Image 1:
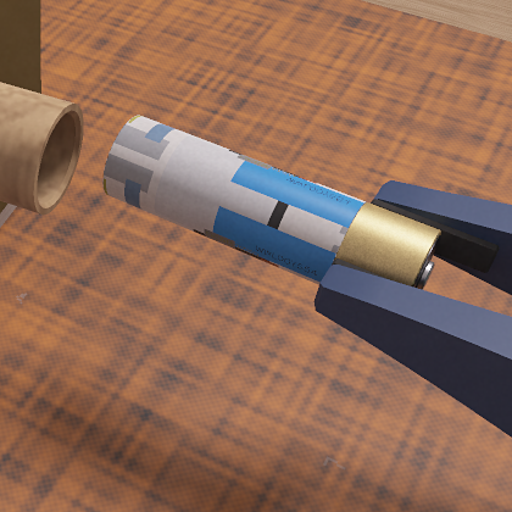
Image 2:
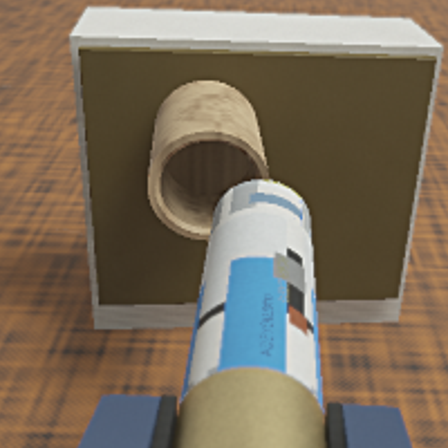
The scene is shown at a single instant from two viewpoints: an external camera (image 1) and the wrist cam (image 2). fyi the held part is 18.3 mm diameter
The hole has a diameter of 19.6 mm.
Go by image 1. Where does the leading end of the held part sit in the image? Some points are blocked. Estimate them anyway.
[123, 155]
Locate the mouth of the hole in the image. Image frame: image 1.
[59, 160]
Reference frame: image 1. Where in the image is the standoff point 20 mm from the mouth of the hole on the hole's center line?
[147, 187]
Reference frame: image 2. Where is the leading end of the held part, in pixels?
[261, 222]
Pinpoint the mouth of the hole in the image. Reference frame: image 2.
[209, 187]
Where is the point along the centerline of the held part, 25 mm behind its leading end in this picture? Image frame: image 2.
[257, 301]
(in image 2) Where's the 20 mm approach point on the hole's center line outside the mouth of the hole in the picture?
[211, 239]
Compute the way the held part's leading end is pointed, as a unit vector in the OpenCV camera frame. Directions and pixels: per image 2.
[-0.01, -0.47, 0.88]
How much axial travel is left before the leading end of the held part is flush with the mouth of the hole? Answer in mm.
10.6 mm
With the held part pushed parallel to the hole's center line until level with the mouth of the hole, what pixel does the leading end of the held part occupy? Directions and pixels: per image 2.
[257, 196]
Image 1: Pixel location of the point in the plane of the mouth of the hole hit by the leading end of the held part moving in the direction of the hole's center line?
[78, 142]
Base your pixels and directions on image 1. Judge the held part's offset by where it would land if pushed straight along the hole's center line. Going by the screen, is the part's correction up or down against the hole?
The correction is down on the screen.
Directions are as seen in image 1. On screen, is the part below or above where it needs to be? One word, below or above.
above
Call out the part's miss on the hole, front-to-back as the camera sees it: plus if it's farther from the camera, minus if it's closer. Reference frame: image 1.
+8.6 mm
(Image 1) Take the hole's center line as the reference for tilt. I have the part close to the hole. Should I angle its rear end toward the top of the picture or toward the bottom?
Top
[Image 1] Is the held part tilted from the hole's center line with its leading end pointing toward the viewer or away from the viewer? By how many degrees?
4.3° away
